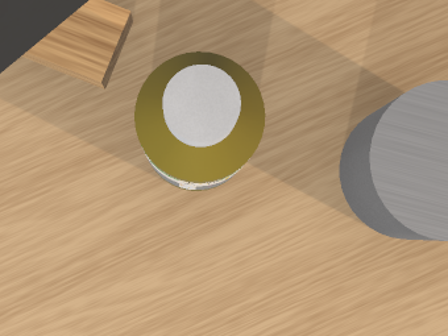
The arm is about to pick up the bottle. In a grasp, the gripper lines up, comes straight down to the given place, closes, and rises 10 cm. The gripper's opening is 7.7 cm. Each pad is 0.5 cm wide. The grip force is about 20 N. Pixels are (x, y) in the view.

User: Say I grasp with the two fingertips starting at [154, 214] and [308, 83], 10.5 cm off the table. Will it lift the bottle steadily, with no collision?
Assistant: No.
